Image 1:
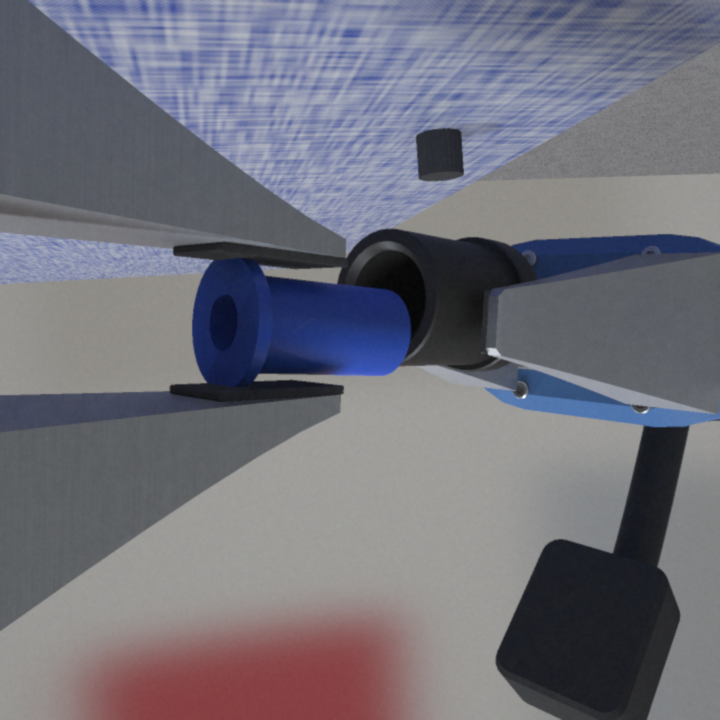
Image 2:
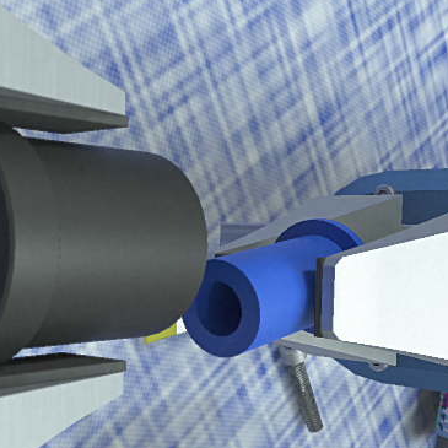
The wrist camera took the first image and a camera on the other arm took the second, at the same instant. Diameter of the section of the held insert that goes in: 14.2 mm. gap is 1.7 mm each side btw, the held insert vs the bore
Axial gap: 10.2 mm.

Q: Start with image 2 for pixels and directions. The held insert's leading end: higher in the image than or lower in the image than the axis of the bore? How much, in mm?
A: Lower, 9.2 mm
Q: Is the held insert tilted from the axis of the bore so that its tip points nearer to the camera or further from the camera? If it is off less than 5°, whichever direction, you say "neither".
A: neither
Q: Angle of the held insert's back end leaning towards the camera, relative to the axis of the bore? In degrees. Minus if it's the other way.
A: -1
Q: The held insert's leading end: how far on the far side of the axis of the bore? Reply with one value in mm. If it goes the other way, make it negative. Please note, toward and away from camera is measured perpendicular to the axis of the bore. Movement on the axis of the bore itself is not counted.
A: -5.6
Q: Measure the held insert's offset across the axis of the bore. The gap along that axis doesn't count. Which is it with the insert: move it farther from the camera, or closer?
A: Move it farther from the camera, 5.6 mm.
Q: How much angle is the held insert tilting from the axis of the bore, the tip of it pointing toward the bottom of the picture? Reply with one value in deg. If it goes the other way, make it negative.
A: 8
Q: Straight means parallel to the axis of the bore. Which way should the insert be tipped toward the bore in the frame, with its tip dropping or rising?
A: rising
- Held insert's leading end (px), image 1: [381, 332]
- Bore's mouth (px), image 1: [382, 297]
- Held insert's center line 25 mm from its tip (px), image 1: [247, 323]
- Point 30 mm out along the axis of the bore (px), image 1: [252, 287]
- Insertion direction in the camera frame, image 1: [0.68, -0.01, 0.73]
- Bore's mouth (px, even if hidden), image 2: [137, 244]
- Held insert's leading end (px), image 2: [218, 308]
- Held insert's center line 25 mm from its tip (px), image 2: [310, 279]
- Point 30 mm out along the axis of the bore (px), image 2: [265, 245]
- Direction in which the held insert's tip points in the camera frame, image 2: [-0.64, 0.17, -0.75]
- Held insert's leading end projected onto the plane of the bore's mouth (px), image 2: [170, 312]
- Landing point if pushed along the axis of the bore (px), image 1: [419, 333]
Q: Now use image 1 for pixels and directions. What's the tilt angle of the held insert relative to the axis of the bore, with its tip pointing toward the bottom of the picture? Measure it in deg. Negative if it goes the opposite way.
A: 1
